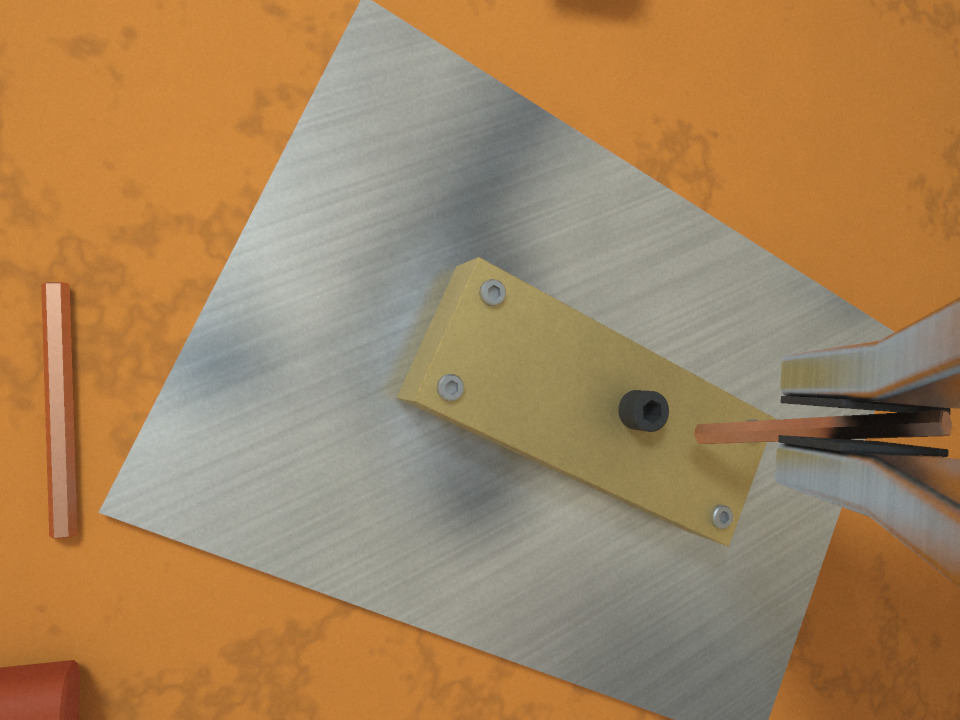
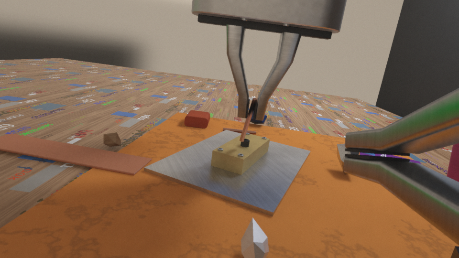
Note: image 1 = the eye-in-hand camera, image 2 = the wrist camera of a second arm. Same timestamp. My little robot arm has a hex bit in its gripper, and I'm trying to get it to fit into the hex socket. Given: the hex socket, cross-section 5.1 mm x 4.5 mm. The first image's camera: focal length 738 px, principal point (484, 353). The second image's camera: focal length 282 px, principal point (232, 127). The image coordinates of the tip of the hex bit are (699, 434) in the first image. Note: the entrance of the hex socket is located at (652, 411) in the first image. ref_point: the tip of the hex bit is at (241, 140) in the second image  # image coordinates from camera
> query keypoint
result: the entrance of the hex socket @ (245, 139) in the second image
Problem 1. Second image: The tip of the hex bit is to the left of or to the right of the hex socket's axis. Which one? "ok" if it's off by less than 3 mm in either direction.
left
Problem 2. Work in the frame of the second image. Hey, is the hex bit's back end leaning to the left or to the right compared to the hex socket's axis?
right
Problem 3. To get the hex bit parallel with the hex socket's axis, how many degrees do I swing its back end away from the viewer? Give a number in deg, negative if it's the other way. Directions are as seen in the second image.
17
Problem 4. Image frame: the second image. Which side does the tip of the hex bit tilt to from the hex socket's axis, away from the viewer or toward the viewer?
away
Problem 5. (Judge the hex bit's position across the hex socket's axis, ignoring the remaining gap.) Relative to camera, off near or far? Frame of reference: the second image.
Near
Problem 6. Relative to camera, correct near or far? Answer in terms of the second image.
Far
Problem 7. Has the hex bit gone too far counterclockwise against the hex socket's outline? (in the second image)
Yes
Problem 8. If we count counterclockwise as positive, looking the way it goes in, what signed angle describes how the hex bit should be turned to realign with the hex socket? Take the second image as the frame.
-20°
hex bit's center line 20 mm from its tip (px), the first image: (786, 430)
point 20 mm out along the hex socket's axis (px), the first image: (711, 418)
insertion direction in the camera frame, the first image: [-0.34, 0.01, 0.94]
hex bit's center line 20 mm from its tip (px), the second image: (246, 124)
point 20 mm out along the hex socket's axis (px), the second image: (248, 121)
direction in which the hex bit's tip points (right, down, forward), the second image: [-0.24, 0.81, 0.54]
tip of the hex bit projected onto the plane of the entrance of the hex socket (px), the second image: (241, 142)
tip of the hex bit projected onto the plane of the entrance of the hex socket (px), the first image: (694, 433)
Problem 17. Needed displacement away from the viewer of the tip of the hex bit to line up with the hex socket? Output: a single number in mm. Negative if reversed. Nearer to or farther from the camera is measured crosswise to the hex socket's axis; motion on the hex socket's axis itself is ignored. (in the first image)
-11.1
